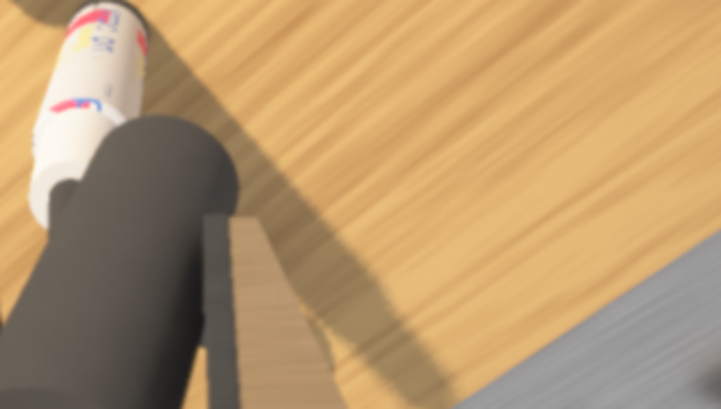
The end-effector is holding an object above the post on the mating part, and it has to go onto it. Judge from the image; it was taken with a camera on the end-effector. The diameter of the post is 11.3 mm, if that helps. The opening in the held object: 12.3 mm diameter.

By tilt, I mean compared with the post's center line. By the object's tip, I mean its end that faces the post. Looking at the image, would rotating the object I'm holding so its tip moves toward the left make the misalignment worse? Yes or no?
No
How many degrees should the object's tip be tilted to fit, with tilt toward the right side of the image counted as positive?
-8°
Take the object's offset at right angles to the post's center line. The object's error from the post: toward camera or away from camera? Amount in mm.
Toward camera, 12.0 mm.
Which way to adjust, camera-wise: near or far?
Far.
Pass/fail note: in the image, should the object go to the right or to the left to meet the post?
To the left
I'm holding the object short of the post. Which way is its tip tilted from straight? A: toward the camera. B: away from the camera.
A
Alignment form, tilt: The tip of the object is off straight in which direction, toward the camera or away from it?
The tip is off straight by 6° toward the camera.
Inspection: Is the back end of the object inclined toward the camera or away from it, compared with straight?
The back end is inclined 6° away from the camera.
